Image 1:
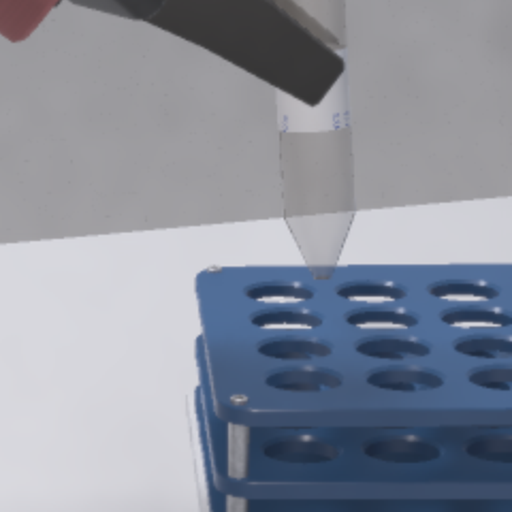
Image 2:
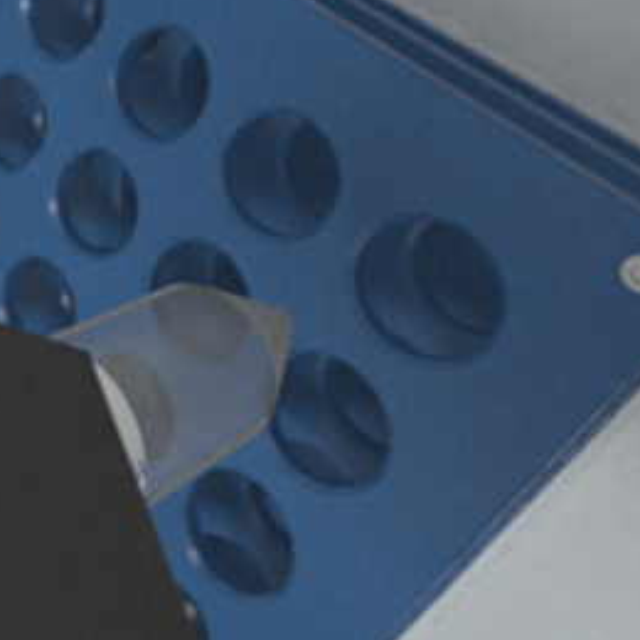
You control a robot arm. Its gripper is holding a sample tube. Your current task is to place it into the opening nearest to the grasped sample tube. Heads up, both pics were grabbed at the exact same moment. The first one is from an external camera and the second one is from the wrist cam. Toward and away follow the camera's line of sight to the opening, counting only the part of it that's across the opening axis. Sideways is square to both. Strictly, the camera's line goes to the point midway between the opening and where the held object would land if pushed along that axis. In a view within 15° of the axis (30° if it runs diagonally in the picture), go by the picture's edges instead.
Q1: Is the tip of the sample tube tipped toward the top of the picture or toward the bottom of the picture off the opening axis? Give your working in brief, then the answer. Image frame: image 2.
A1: Tip at (275, 324)
20 mm back along its center line: (178, 376)
If it were straight, that would be at (176, 355)
The difference has a component of 20.2 px toward the bottom of the picture
At about 10.08 px/mm, that's 20.2 / 10.08 = 2.0 mm
Its tail end leans asin(2.0 / 20) = 6° that way, so its tip points toward the top of the picture
So: up
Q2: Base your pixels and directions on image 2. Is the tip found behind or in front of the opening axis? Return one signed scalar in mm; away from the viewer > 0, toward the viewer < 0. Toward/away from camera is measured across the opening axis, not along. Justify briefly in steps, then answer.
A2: Image 2: tip at (275, 324), opening at (420, 290)
Image 1: tip at (322, 278), opening at (303, 378)
Let g be the gap along the axis, d the offset away from image 2's camera, and s the offset downward in image 2
s ≈ -1.5 mm
In image 2 it looks 16.2 mm out along the axis: 0.41 g + 0.91 d + 0.01 s = 16.2
In image 1 it looks 24.9 mm out along the axis: 0.95 g + 0.29 d + 0.14 s = 24.9
Solving: g = 24.3 mm, d = 6.9 mm
So: 6.9
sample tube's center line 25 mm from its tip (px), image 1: (317, 178)
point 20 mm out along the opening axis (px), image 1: (304, 301)
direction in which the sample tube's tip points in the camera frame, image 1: [0.09, 0.97, 0.23]
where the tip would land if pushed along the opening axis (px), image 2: (369, 295)
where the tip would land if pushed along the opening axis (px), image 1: (320, 371)
